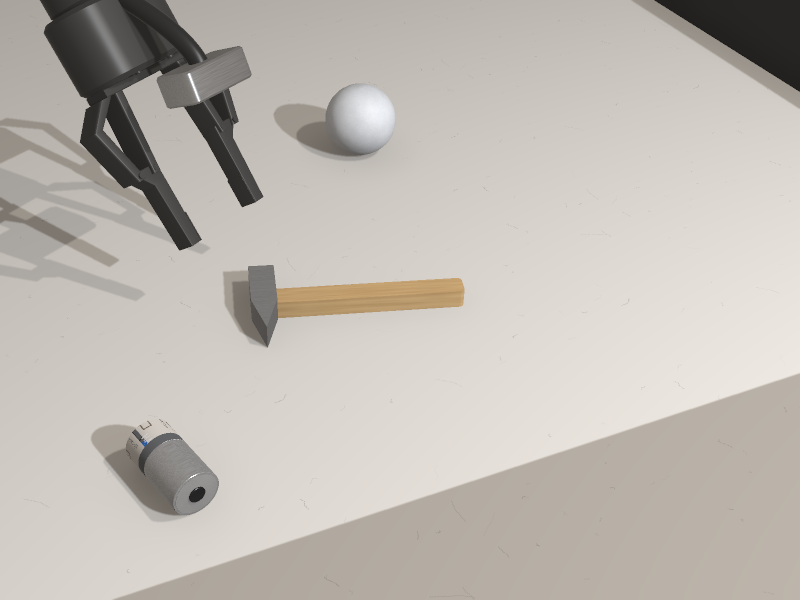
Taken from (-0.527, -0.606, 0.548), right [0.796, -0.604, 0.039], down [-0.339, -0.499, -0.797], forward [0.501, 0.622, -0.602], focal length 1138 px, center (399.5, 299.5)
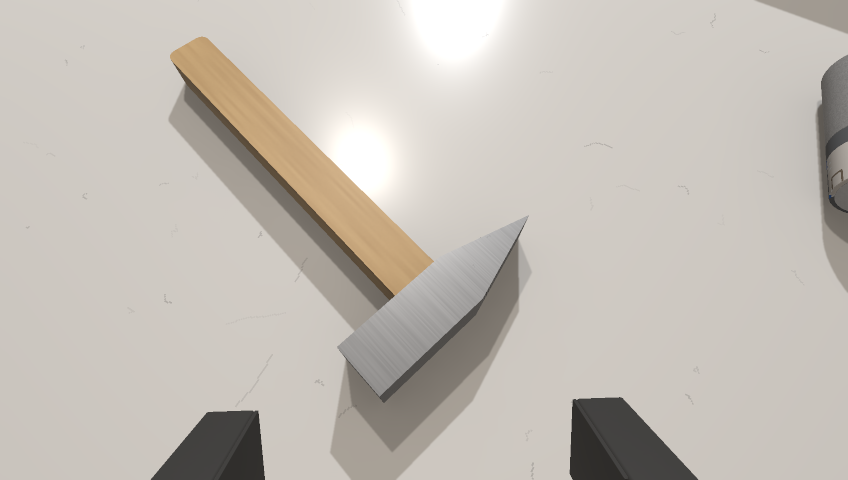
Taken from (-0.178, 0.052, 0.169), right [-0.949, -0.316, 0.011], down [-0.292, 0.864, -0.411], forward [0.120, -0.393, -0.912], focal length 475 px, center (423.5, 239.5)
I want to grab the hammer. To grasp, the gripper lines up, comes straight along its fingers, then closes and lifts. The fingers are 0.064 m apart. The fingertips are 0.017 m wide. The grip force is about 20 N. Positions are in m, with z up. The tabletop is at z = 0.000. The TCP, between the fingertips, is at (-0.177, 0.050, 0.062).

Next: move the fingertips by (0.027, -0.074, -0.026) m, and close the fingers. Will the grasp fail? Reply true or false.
true

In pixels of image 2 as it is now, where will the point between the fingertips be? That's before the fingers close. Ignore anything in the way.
(412, 182)

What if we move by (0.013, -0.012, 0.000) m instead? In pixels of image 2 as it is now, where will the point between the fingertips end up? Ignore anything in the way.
(379, 368)

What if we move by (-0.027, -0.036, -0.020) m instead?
(556, 339)

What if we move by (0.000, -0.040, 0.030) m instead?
(488, 212)

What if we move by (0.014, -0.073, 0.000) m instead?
(454, 146)

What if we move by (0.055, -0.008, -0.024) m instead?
(237, 344)

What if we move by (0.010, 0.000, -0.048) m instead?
(385, 434)

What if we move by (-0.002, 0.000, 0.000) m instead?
(427, 446)
